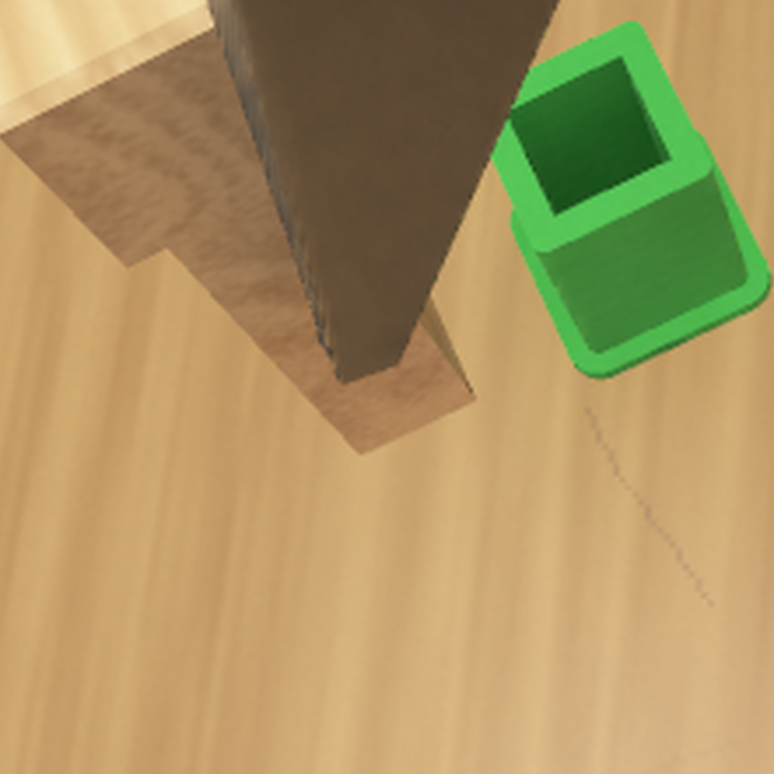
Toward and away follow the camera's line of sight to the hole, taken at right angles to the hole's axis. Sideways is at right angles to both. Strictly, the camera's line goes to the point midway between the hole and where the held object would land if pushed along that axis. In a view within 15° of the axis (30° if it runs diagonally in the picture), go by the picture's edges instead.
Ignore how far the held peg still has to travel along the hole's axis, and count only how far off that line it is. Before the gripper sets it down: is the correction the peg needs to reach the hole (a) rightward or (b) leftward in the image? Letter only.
a

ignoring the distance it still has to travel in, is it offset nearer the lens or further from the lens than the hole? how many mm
nearer the lens, 11 mm

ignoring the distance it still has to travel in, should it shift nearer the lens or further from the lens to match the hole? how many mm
further from the lens, 11 mm

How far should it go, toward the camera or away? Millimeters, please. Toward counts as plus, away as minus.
-11 mm
